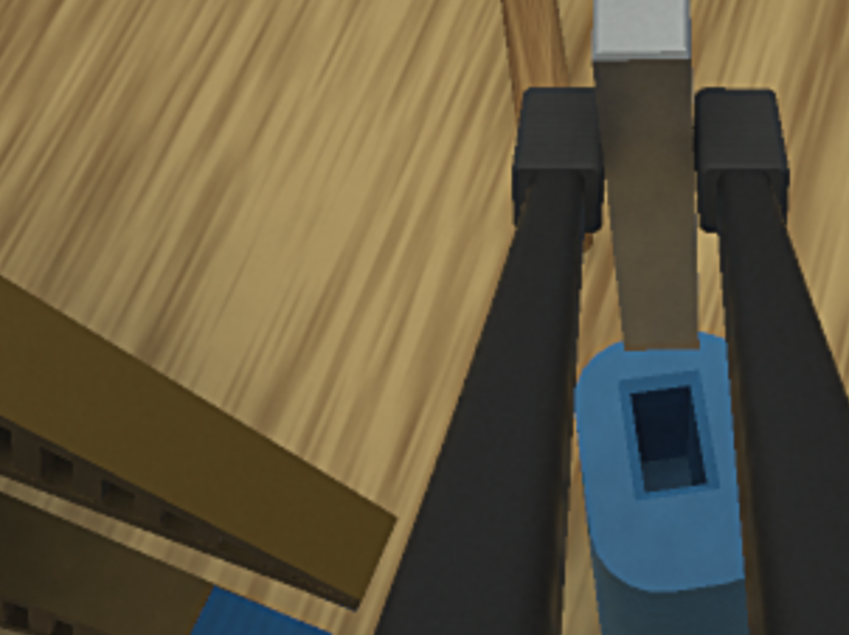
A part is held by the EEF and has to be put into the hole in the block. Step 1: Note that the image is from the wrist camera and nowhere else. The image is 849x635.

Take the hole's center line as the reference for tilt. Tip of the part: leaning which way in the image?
Right
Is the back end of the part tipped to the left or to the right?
left
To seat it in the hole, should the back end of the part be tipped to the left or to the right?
right
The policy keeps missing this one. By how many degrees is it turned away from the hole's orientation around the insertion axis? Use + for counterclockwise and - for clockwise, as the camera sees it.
-8.0°
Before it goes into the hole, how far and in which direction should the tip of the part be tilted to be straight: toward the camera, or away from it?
2.5° away from the camera
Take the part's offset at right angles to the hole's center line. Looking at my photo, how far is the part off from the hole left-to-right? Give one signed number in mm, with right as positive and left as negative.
-1.2 mm
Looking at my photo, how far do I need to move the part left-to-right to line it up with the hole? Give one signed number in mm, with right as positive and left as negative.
+1.2 mm
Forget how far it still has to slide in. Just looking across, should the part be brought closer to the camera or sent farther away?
farther away
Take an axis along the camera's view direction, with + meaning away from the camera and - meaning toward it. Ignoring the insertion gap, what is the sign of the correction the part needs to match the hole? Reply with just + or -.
+
